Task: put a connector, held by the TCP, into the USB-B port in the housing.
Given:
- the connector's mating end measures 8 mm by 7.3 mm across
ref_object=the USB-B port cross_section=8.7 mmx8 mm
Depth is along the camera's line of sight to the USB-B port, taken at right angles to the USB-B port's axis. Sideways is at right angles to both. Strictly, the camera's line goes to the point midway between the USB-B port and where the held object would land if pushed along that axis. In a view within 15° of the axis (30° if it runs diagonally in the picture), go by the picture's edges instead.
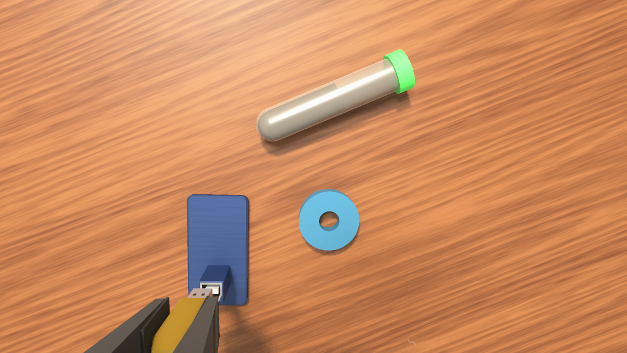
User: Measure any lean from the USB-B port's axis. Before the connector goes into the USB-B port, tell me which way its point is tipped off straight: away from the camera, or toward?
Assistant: Toward
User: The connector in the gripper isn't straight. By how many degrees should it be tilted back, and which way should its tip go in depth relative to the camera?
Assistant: 5°, tip away from the camera
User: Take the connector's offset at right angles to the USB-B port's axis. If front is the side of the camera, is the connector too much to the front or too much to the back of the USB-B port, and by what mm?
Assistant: Too much to the front, 10 mm.
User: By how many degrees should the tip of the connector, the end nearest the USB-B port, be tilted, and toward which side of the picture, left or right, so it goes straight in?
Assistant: 3° to the left
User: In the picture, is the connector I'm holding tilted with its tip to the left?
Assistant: No
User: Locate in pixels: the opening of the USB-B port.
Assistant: (211, 292)
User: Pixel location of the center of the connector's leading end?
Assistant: (203, 295)
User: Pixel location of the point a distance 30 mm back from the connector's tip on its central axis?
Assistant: (178, 337)
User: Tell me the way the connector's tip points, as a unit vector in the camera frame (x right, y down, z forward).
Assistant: [0.03, -0.20, 0.98]
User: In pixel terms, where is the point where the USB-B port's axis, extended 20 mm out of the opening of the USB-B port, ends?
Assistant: (202, 311)
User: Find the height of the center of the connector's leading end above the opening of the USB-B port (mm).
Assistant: 25 mm
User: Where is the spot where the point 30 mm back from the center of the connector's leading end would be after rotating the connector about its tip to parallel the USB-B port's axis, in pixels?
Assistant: (185, 333)
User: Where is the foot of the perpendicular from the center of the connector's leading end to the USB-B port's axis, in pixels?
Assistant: (199, 317)
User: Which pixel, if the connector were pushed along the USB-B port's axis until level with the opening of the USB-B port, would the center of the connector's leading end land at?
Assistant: (214, 273)
